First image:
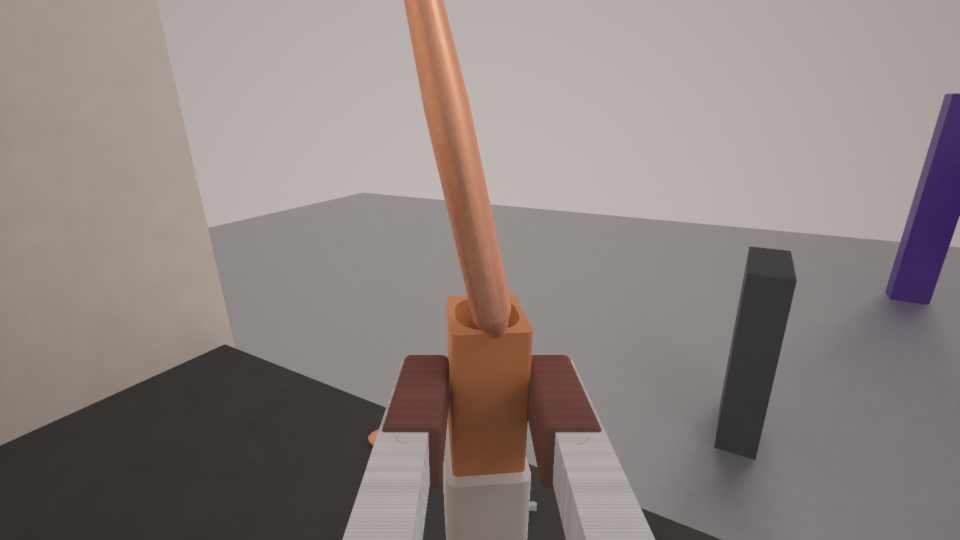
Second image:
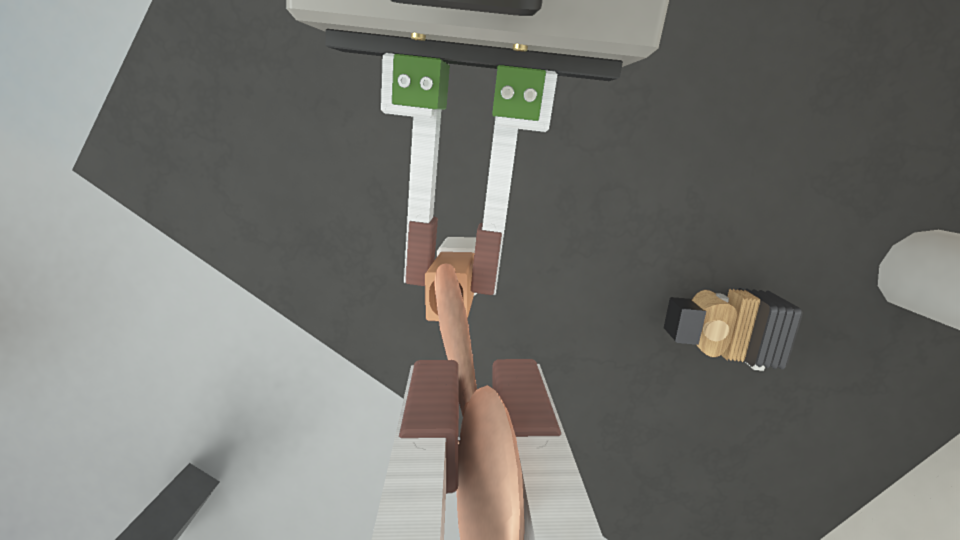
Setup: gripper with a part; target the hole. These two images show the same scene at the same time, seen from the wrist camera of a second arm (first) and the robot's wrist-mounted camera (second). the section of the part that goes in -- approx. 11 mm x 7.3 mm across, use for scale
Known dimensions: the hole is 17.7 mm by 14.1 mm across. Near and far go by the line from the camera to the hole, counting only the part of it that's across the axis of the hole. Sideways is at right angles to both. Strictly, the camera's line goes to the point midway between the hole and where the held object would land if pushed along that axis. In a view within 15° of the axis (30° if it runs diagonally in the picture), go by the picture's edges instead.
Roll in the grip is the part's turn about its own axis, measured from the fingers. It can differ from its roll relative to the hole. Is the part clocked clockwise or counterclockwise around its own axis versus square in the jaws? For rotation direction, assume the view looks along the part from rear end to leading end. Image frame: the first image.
clockwise
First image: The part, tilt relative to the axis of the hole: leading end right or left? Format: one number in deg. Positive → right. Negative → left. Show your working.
Leading end at (496, 330)
50 mm back along its center line: (439, 69)
If it were straight, that would be at (503, 60)
The difference has a component of 65.3 px left
At about 5.93 px/mm, that's 65.3 / 5.93 = 11.0 mm
Its rear end leans asin(11.0 / 50) = 13° that way, so its leading end points right
So: 13
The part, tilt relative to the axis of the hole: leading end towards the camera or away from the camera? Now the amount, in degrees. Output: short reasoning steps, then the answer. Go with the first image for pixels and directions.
If it were straight, the part would be seen about 63° from end-on
It's seen about 65° from end-on
Its rear end leans 65 - 63 = 2° away from the camera, so its leading end points towards the camera
So: 2 deg towards
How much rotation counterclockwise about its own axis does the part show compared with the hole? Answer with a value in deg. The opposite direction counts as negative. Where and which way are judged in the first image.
-15
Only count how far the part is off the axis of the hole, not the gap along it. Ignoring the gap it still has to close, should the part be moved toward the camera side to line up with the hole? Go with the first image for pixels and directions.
No
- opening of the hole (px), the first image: (486, 312)
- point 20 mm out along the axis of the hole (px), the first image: (488, 225)
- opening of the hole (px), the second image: (446, 297)
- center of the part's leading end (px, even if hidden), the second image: (444, 273)
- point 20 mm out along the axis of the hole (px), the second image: (438, 315)
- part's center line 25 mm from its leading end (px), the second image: (448, 297)
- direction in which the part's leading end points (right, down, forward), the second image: [-0.13, -0.33, 0.94]
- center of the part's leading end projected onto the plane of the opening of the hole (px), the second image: (444, 273)
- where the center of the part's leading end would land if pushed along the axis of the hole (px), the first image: (496, 333)
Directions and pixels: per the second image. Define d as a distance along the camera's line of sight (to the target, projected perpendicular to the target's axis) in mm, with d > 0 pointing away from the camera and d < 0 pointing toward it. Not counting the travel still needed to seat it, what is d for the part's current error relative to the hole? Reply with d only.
-8.9
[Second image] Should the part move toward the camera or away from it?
away
